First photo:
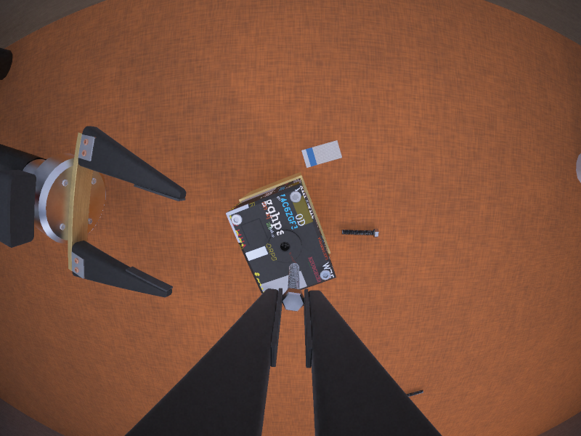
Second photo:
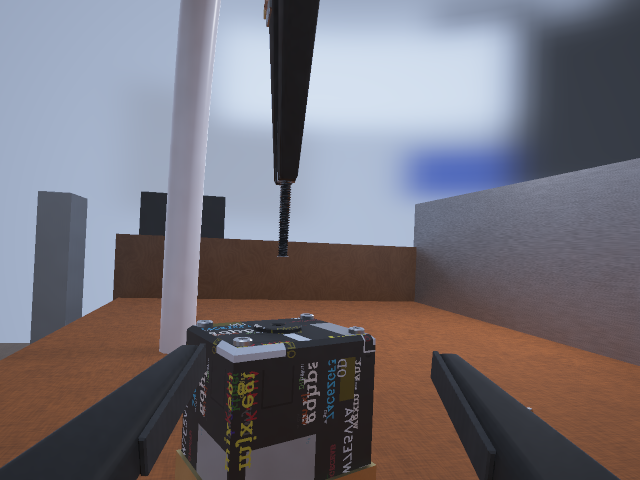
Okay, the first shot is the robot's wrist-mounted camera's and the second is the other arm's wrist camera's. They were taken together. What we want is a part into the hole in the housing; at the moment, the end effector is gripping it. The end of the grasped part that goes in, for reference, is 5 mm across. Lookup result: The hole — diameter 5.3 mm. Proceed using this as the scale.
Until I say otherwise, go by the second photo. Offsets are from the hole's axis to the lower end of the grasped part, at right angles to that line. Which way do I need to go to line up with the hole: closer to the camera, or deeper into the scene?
Closer to the camera.
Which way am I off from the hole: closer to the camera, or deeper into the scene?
Deeper into the scene.
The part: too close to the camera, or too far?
Too far
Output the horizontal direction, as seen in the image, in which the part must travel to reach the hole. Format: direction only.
left
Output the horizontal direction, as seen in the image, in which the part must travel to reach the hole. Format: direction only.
left
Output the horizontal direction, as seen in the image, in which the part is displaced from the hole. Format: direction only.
right
